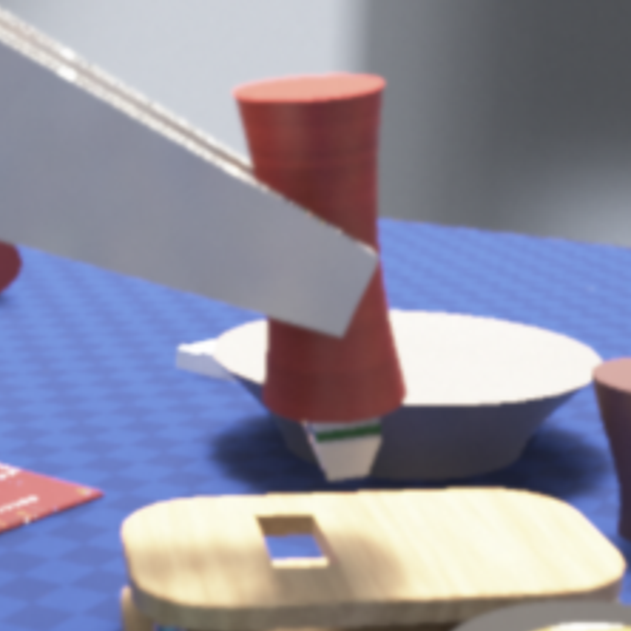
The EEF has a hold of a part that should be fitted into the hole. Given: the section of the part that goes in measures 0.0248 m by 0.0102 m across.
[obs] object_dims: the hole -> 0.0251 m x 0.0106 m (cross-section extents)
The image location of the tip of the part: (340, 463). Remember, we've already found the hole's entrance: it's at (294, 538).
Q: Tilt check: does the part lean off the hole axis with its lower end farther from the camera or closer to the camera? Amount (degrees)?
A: 0.9° farther
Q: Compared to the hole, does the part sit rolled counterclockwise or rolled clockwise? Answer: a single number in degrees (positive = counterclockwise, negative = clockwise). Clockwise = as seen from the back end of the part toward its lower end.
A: -1.8
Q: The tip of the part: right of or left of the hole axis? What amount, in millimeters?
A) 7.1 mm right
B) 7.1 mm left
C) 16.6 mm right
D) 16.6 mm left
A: A
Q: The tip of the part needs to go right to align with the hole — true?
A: No
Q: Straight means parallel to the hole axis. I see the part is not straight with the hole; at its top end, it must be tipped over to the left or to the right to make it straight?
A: It must be tipped to the right.
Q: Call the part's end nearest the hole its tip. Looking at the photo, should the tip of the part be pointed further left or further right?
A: It should be pointed further left.
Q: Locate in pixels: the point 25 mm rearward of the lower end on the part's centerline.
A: (327, 316)
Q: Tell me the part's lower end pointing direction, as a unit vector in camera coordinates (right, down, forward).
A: [0.07, 0.98, 0.19]
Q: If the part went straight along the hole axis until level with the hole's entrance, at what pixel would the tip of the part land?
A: (338, 536)
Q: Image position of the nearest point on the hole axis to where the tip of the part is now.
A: (297, 464)
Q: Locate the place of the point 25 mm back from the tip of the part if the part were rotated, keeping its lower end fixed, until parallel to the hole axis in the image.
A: (346, 315)
